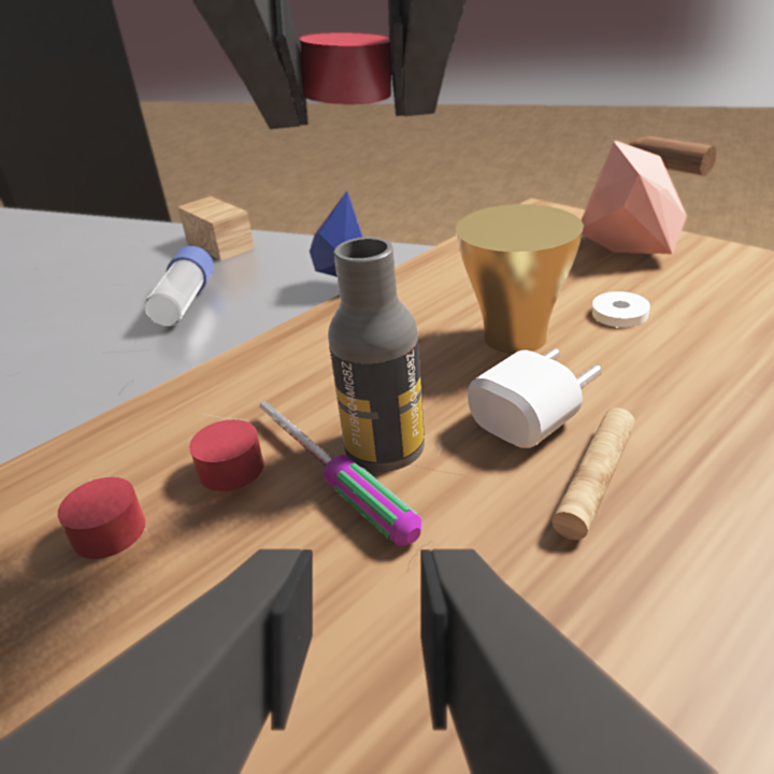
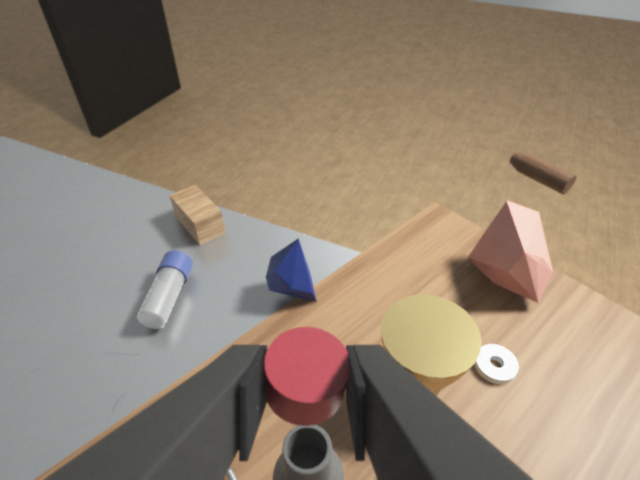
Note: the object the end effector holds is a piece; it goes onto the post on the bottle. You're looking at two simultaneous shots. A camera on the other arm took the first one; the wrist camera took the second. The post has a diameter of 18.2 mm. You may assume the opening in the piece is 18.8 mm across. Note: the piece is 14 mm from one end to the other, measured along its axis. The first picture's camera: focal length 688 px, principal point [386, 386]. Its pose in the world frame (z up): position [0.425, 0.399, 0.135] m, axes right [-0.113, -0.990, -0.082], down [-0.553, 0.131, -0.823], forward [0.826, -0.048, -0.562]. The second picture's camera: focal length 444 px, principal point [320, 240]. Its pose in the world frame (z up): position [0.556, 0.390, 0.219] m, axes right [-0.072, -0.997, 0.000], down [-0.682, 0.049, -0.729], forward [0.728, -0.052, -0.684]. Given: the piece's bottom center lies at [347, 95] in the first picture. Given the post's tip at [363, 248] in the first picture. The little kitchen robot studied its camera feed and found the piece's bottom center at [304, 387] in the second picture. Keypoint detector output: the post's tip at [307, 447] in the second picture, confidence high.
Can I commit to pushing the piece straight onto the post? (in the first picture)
No. Swing the piece's top 6 deg left, pivoting on its bottom. Then guide it straight on.
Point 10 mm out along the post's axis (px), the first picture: [360, 216]
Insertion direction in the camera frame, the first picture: [0.08, 0.82, 0.56]
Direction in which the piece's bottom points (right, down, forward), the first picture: [-0.02, 0.83, 0.55]
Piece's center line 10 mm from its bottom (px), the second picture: [306, 369]
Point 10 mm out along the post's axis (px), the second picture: [306, 435]
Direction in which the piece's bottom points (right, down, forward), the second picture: [-0.10, 0.73, 0.67]
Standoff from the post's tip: 44.0 mm
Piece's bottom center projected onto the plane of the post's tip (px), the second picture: [307, 447]
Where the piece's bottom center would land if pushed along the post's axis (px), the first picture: [363, 248]

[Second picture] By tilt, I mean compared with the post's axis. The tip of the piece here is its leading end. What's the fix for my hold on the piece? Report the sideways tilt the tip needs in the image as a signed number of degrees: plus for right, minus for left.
6°

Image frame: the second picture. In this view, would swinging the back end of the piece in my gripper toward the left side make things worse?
No
